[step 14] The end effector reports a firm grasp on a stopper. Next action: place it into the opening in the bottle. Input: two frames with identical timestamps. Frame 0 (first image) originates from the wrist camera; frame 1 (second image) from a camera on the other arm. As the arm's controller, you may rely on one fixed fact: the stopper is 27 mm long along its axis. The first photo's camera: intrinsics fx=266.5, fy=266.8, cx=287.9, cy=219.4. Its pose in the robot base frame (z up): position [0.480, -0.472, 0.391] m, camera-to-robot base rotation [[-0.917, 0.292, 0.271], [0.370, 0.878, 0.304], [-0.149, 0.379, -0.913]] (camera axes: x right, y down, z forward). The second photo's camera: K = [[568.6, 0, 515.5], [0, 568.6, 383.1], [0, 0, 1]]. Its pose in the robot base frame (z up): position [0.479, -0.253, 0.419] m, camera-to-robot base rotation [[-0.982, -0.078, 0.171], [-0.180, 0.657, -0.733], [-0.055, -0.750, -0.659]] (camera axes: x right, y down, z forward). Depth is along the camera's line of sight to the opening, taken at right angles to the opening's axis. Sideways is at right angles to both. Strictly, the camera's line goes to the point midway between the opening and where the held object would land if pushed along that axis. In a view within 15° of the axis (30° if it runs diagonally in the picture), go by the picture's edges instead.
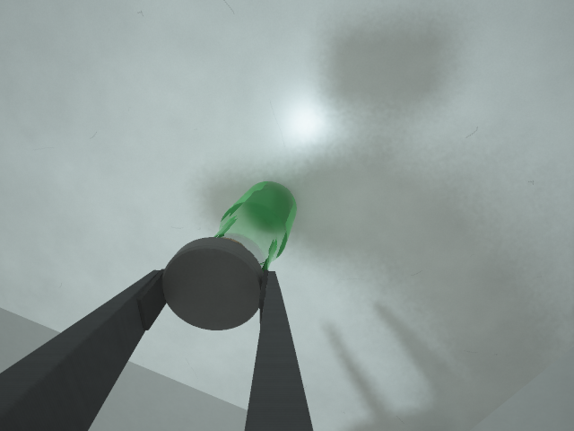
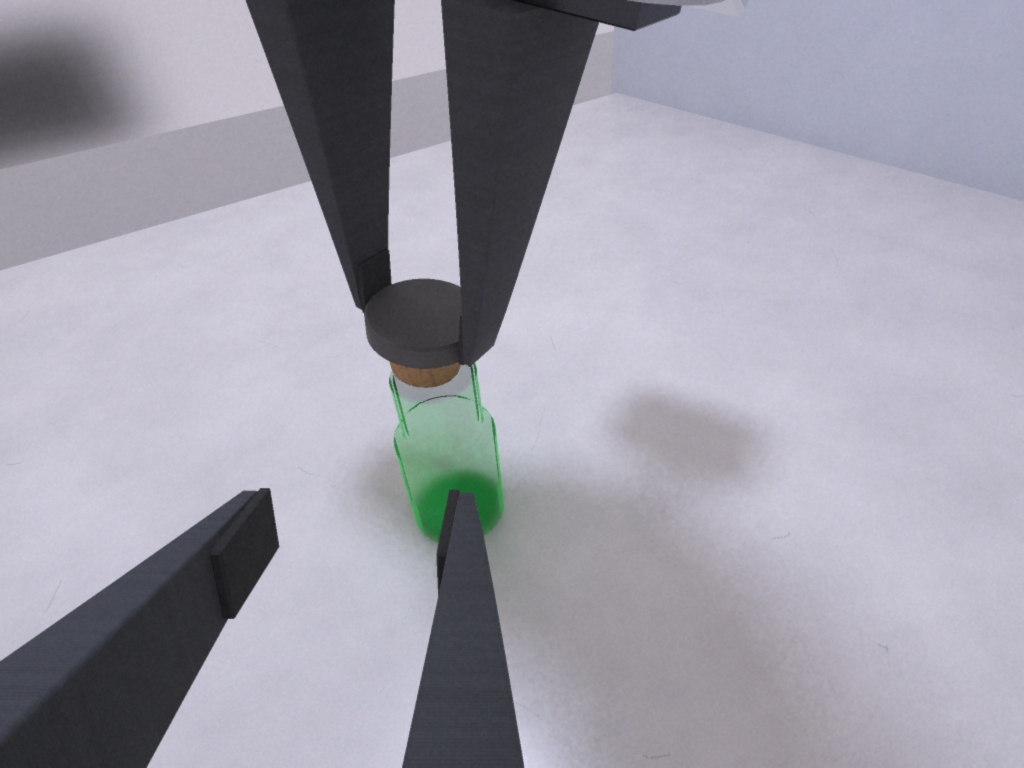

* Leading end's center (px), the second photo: x=425, y=363
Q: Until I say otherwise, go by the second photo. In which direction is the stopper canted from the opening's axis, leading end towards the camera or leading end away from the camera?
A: Away
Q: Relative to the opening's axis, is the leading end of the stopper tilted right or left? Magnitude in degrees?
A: 8 deg left
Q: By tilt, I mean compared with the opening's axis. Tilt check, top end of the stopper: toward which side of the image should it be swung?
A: Left
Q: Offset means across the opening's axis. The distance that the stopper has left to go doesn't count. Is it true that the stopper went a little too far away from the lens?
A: Yes
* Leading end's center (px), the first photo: x=225, y=261
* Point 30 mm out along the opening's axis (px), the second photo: x=420, y=312
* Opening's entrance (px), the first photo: x=235, y=262
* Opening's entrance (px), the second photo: x=433, y=373
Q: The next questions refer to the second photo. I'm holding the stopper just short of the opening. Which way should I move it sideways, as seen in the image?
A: Right.
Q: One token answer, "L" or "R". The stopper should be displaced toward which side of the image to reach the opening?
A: R
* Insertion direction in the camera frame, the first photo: [0.15, -0.38, 0.91]
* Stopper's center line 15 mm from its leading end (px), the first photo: x=218, y=277
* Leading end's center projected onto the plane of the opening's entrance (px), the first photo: x=226, y=259
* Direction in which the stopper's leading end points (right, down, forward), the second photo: [-0.09, 0.71, 0.69]
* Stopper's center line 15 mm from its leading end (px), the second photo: x=425, y=335
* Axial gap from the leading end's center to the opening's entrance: 2.4 mm
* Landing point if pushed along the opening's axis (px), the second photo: x=426, y=368
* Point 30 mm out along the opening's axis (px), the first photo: x=212, y=298
